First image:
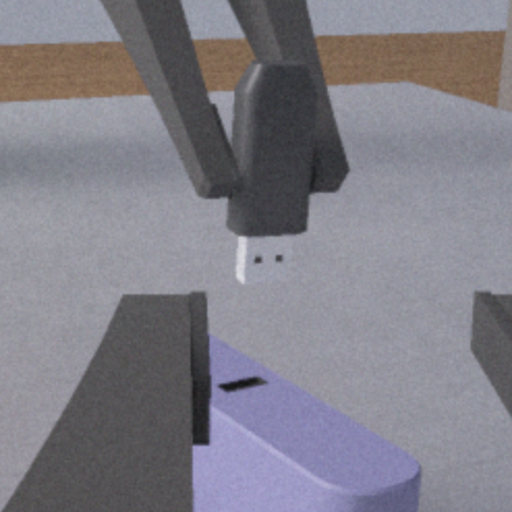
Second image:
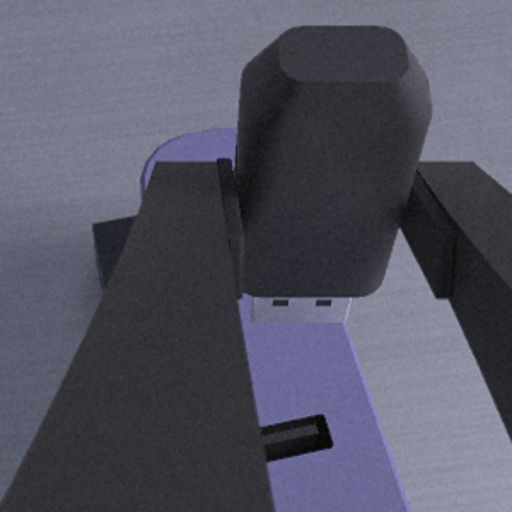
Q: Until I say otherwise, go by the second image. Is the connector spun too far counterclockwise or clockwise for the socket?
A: Clockwise
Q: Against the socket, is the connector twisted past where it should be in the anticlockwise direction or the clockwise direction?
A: clockwise
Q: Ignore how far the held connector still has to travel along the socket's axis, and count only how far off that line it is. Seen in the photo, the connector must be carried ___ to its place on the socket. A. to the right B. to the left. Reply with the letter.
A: A
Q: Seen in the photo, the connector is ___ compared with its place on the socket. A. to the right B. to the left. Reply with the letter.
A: B
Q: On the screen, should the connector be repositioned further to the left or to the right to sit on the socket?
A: It should be repositioned further to the right.
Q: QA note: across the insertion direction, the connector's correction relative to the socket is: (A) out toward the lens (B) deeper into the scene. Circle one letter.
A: A
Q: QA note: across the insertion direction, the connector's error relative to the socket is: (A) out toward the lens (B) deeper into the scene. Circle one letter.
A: B
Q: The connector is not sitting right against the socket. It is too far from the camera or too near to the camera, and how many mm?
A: Too far from the camera, by 5.8 mm.
